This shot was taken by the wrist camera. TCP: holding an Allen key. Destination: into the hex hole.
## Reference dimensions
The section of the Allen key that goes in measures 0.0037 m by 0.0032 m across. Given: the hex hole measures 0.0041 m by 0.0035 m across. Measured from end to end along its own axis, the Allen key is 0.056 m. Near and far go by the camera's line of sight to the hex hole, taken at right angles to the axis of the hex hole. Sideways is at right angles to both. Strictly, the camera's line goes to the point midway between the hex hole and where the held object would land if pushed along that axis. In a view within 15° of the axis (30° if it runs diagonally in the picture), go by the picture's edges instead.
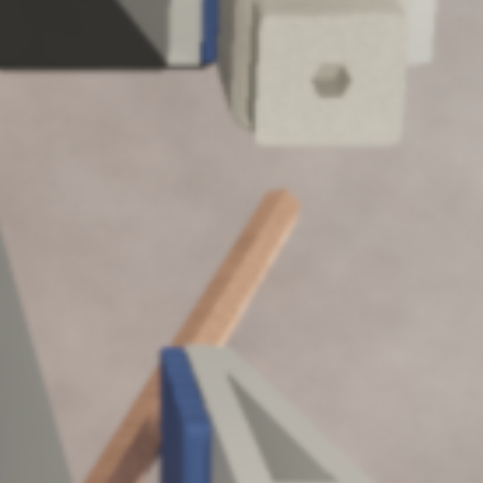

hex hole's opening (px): (331, 80)
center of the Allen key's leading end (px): (282, 205)
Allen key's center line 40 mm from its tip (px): (142, 435)
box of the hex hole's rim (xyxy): [311, 63, 351, 97]
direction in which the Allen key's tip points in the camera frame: [0.40, -0.30, 0.87]
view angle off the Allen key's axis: 29°
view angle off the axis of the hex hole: 26°
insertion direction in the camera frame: [0.01, -0.33, 0.95]
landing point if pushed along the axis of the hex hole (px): (257, 129)

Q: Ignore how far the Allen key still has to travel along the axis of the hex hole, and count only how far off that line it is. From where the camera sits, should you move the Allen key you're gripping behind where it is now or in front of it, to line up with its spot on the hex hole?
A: In front

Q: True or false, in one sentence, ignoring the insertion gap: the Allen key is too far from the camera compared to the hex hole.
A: True, it is too far from the camera.

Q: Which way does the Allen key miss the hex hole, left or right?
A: left

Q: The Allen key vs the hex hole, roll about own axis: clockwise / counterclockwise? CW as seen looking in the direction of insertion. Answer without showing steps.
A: counterclockwise

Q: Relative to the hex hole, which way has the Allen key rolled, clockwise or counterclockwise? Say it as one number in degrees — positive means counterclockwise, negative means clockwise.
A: 18

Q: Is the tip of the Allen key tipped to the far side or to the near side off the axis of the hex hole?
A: far side

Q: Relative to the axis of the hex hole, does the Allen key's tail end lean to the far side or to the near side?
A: near side

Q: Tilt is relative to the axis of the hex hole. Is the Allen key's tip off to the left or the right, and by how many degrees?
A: The right, 21°

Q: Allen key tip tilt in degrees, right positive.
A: 21
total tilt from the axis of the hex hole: 23°
